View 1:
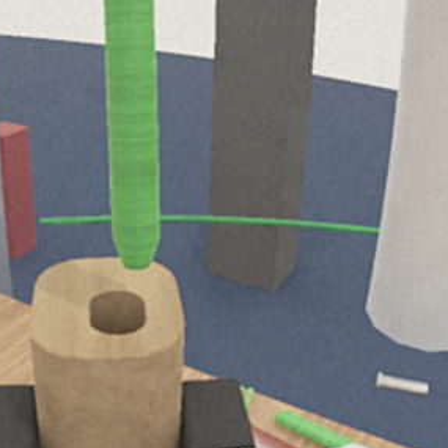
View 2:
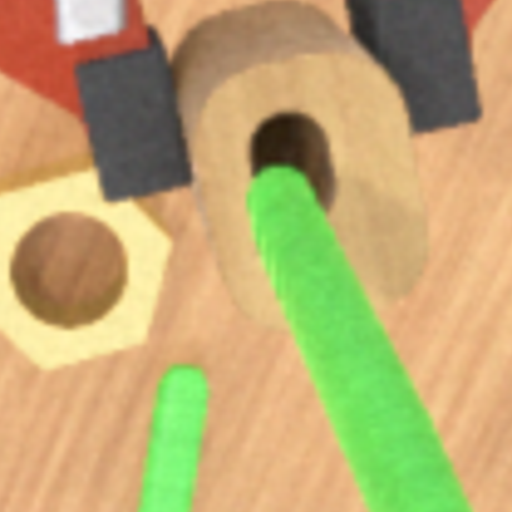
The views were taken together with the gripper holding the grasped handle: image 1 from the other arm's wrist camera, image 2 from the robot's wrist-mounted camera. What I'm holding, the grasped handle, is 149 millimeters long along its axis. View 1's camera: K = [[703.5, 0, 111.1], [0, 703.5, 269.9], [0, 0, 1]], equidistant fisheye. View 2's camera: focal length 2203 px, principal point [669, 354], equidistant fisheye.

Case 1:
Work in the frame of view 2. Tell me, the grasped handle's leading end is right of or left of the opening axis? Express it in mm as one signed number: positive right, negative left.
-2.4
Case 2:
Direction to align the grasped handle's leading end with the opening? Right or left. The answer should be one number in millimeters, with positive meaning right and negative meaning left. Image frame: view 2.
2.4
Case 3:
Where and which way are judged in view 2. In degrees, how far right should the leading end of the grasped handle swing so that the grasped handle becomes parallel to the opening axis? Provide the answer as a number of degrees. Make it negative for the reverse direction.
1.9
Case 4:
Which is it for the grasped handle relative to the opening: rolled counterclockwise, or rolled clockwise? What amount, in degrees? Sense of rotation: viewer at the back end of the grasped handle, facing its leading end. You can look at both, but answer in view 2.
1.2° counterclockwise
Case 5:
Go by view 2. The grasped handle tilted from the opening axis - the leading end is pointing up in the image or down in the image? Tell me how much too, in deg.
6.1° up
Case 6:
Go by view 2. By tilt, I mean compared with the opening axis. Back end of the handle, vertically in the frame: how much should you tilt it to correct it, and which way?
6.1°, up
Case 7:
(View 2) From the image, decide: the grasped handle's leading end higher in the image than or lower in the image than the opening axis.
lower
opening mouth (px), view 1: [117, 311]
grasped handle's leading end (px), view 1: [136, 262]
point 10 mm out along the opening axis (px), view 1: [116, 245]
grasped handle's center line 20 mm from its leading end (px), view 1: [131, 111]
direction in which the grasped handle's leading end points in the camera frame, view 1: [0.04, 0.93, 0.38]
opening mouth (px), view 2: [292, 170]
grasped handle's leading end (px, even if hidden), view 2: [276, 203]
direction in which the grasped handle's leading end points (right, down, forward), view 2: [-0.31, -0.38, 0.87]
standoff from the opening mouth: 6.9 mm
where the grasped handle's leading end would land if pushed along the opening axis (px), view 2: [268, 187]
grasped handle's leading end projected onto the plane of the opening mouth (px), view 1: [136, 306]
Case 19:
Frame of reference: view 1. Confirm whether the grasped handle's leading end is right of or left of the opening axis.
right
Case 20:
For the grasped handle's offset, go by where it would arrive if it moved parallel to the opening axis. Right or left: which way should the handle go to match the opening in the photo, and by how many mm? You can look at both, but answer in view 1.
Left, 2.6 mm
